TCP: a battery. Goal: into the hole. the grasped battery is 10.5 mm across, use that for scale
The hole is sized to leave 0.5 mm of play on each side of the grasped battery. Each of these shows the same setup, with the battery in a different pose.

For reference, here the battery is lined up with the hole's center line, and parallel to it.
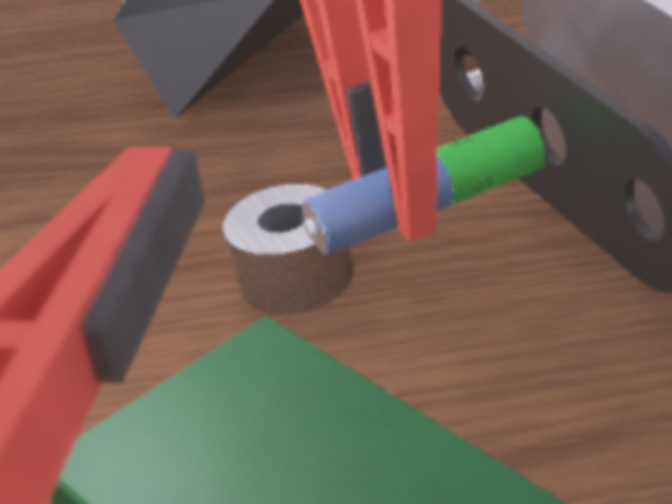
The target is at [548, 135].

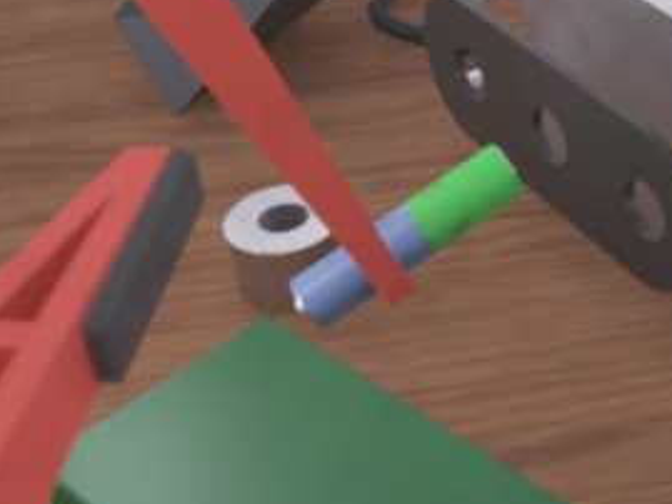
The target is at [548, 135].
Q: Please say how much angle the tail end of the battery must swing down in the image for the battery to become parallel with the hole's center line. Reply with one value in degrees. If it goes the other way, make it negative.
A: -12
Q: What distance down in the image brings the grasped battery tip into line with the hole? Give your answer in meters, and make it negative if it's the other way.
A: -0.0028
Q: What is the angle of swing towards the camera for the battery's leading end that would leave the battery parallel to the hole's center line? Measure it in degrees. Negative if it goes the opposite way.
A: -17
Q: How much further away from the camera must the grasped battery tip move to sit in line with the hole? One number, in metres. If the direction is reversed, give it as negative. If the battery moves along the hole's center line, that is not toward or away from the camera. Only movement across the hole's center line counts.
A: 0.0023
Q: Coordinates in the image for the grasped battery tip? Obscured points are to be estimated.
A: [509, 167]
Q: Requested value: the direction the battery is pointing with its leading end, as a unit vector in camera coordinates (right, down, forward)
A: [0.81, -0.57, 0.13]

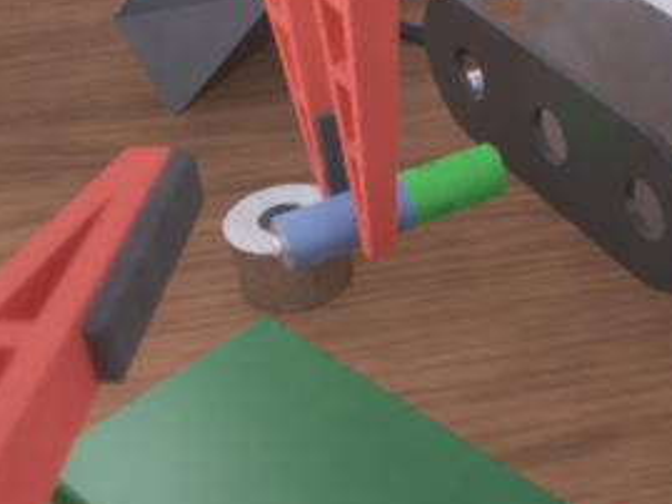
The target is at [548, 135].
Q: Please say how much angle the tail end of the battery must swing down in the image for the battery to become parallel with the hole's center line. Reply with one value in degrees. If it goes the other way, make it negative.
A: 2
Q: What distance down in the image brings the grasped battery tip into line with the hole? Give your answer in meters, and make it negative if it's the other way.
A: -0.0021
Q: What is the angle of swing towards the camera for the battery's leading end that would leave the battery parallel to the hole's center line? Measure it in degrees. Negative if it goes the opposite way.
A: -1
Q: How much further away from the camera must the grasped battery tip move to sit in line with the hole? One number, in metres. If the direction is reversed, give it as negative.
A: -0.0125
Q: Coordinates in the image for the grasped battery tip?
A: [495, 168]
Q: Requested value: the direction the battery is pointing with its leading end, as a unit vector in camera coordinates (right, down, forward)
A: [0.85, -0.34, 0.41]

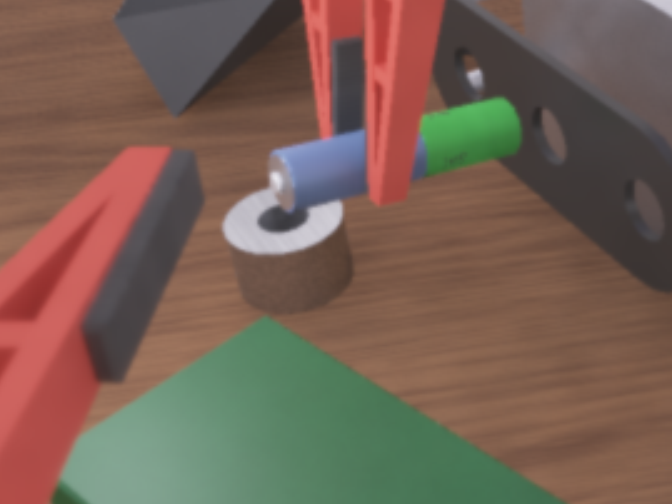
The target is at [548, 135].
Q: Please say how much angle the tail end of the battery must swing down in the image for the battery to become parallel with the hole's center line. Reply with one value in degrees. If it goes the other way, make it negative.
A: 6
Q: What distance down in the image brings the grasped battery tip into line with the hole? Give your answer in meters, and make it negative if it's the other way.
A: 0.0045
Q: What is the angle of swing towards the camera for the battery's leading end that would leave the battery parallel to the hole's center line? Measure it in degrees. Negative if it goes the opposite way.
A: 7
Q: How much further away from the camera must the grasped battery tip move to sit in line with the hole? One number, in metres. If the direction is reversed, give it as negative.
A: 0.0033
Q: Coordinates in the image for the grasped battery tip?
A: [506, 126]
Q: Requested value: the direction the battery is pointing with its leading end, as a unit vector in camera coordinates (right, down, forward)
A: [0.80, -0.26, 0.54]

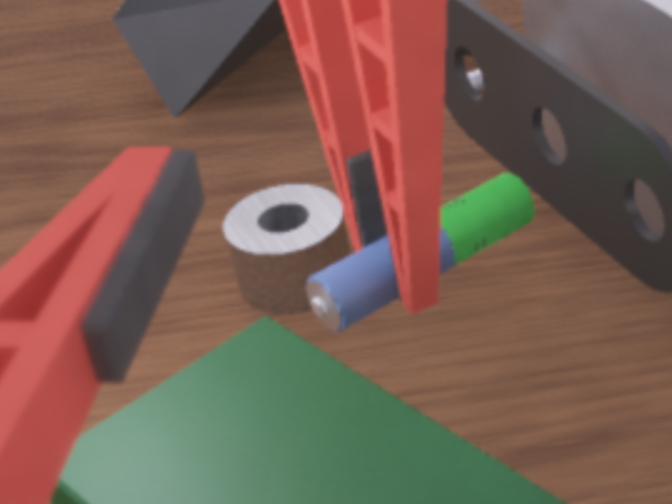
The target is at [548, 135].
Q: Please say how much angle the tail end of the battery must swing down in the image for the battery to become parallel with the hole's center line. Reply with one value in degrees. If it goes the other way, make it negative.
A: -5
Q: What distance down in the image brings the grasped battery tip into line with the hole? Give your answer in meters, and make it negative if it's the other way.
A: -0.0086
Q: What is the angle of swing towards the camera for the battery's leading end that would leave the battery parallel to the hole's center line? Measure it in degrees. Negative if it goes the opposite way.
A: 9
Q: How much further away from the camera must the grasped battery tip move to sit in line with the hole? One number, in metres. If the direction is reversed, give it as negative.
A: -0.0038
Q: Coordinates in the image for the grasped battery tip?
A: [517, 197]
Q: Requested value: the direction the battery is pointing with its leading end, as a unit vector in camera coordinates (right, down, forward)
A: [0.71, -0.43, 0.56]
